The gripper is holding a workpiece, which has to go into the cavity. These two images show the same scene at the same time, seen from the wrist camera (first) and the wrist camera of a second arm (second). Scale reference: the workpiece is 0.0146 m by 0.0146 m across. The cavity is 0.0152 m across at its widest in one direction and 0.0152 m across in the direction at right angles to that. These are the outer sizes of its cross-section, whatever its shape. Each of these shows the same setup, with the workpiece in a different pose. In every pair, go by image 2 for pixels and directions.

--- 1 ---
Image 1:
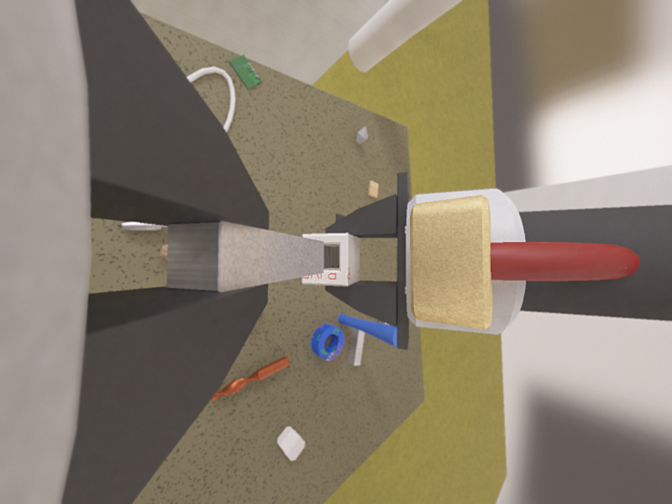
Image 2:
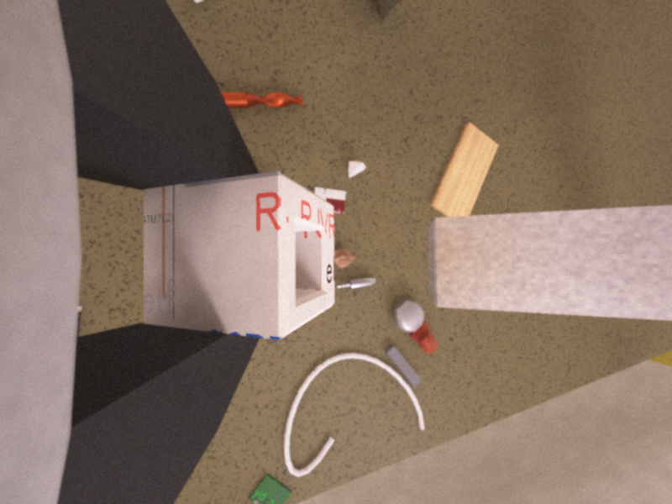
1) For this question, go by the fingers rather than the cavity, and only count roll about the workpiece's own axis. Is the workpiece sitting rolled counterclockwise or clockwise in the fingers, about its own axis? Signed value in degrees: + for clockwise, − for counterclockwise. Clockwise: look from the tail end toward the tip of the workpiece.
0
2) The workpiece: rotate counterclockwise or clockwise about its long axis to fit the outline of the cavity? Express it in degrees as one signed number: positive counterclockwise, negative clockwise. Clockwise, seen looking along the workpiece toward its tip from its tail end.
0
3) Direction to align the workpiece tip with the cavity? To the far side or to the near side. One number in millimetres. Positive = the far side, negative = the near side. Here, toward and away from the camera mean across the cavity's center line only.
0.0
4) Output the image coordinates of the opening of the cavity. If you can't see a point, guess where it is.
[313, 260]
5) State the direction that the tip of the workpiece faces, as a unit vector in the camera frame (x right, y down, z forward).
[-0.95, 0.01, 0.31]

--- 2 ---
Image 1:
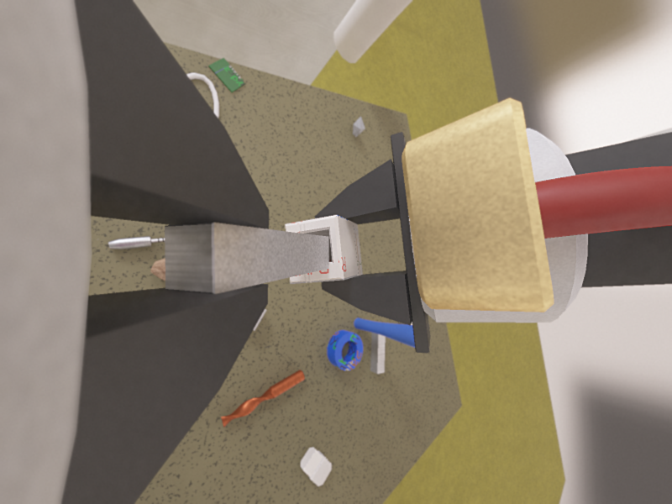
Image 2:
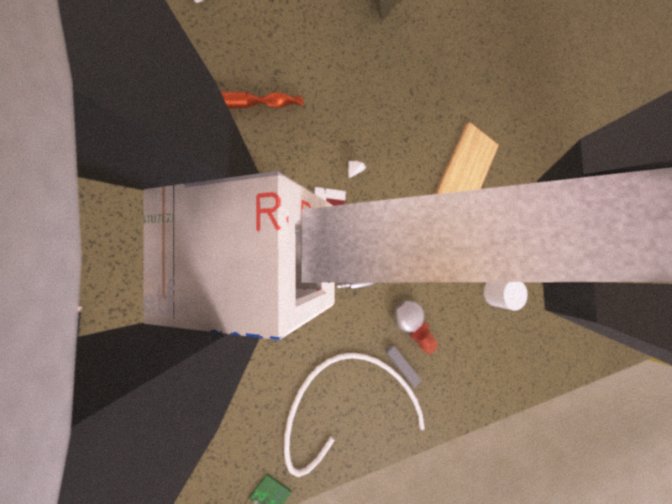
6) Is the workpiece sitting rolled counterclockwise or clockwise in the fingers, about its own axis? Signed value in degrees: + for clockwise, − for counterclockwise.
0
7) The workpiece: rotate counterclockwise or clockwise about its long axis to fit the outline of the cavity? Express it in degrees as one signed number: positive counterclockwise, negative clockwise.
6
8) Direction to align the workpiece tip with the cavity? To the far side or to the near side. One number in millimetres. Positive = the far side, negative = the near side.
-0.1
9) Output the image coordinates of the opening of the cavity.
[313, 260]
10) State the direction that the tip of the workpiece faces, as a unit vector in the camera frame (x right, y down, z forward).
[-0.95, 0.04, 0.32]
